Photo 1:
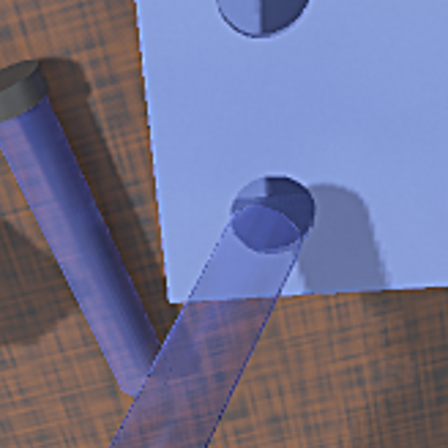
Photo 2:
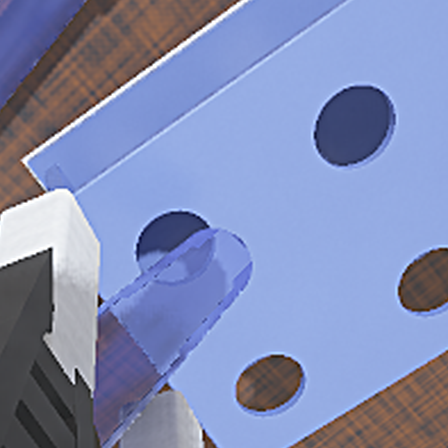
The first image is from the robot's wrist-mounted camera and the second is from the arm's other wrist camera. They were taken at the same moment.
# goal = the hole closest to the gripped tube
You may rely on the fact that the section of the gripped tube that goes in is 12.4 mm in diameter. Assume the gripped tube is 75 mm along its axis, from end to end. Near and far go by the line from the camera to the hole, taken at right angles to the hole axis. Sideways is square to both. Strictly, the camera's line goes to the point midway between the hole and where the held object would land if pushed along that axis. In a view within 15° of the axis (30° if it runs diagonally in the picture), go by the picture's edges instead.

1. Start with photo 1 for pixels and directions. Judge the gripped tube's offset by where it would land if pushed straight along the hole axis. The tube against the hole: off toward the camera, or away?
toward the camera
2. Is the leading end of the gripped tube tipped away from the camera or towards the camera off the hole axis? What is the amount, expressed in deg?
towards, 22°
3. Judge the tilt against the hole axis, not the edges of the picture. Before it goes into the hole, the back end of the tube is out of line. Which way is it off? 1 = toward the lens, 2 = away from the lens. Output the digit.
2
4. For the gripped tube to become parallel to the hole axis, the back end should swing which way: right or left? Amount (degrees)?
right, 23°
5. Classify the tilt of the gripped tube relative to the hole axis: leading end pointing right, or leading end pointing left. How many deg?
right, 23°
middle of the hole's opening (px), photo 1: (273, 215)
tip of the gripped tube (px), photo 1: (267, 231)
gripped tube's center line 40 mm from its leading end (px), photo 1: (166, 432)
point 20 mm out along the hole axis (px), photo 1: (275, 270)
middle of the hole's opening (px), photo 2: (175, 249)
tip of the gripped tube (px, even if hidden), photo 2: (216, 263)
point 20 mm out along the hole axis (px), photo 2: (202, 295)
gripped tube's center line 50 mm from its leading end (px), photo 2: (106, 369)
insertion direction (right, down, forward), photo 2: [-0.14, -0.48, 0.87]
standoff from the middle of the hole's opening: 16 mm
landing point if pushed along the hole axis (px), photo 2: (194, 230)
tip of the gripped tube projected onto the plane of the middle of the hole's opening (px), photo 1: (265, 190)
